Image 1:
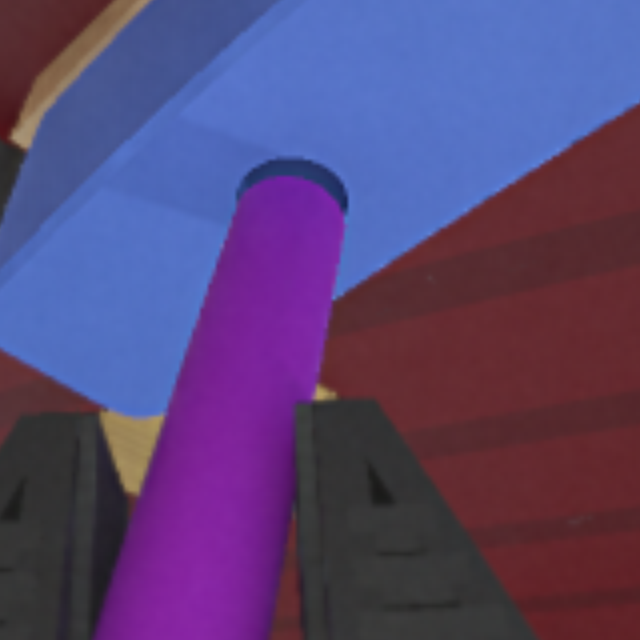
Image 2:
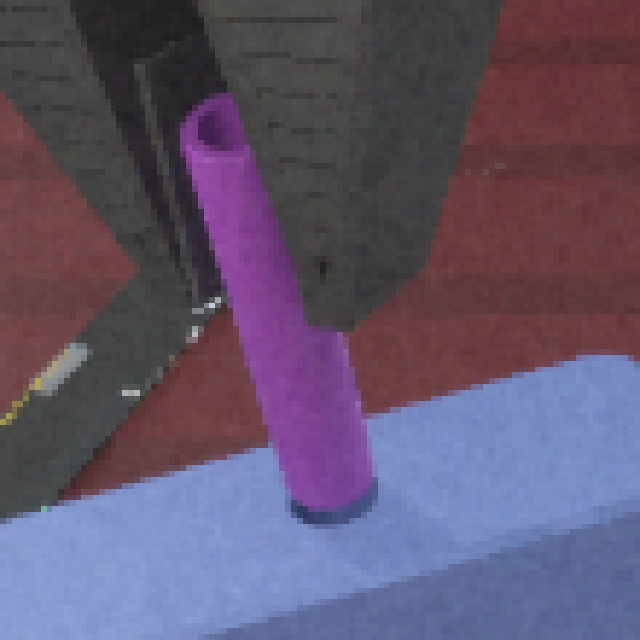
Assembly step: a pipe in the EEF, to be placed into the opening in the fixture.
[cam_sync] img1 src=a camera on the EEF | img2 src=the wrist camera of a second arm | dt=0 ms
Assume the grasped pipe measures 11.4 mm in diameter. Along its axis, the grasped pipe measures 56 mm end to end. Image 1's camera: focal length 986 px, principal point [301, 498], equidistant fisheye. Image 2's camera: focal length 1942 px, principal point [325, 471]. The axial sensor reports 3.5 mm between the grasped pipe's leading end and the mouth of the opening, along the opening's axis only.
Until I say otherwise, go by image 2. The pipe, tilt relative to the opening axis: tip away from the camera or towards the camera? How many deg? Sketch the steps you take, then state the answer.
If it were straight, the pipe would be seen about 51° from end-on
It's seen about 41° from end-on
Its rear end leans 51 - 41 = 10° towards the camera, so its tip points away from the camera
=> away, 10°
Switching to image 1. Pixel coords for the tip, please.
[289, 224]
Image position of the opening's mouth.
[291, 201]
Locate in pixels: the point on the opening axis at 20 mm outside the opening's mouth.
[282, 341]
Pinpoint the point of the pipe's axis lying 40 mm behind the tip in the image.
[211, 523]
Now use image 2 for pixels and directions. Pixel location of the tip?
[329, 473]
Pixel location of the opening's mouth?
[333, 494]
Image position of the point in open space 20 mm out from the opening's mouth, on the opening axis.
[302, 368]
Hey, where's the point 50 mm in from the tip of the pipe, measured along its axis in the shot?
[246, 167]
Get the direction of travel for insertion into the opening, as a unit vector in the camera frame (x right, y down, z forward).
[0.18, 0.76, 0.63]
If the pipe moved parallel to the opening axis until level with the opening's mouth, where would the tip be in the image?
[334, 494]
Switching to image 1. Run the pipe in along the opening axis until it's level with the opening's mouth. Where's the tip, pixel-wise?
[291, 202]
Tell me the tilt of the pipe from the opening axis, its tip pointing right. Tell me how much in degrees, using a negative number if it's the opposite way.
6
